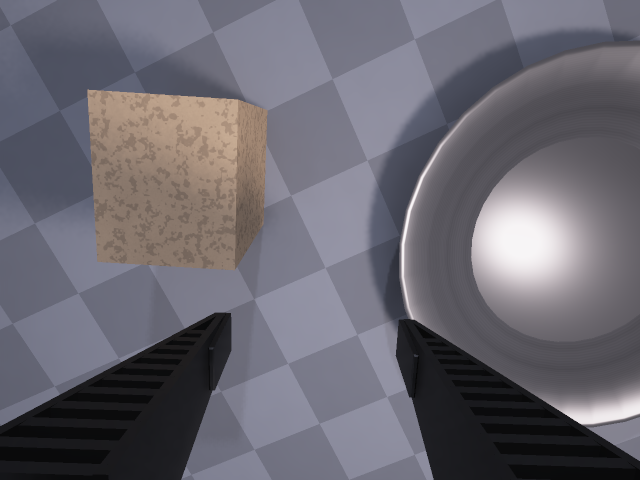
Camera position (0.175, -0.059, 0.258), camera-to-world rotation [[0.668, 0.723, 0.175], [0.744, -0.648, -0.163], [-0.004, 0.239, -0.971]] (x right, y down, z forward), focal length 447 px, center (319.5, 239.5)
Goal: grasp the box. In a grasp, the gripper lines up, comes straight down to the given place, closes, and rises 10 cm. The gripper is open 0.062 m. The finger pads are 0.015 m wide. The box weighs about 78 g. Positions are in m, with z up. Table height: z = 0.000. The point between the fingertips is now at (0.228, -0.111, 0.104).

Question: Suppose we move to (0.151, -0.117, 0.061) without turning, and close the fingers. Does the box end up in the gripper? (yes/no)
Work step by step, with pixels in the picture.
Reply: Open fingertips: (117, 176) and (258, 182)
Their height above the table: 0.061 m
Way in: clear.
The fingers overlap it by 0.029 m from their tips.
Width at the pads: 0.054 m
Once gripped, the pads press on it head-on.
Weight: about 78 g
Center of mass: (196, 173), 0.001 m horizontally from the middle of where it's gripped
The pads can hold that.
Answer: yes

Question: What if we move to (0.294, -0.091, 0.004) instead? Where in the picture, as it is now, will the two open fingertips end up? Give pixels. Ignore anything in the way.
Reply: (362, 314) and (464, 318)

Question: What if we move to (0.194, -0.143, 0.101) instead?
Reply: (109, 319) and (273, 324)

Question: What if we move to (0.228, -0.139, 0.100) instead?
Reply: (181, 372) and (339, 378)
